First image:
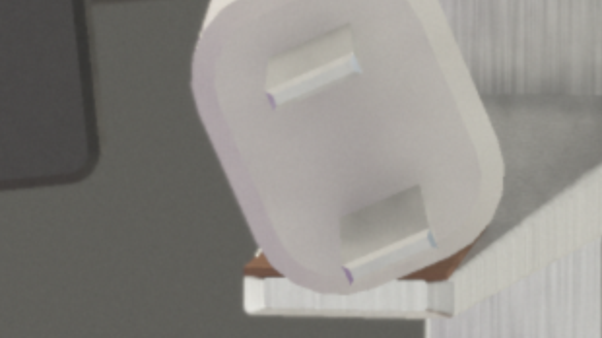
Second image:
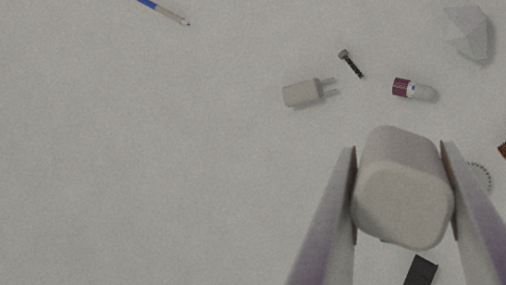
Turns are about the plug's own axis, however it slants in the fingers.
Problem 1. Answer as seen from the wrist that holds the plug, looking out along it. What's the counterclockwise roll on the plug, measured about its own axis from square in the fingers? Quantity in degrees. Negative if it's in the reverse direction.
-23

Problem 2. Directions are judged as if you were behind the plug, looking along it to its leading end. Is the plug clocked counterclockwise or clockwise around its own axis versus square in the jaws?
Clockwise
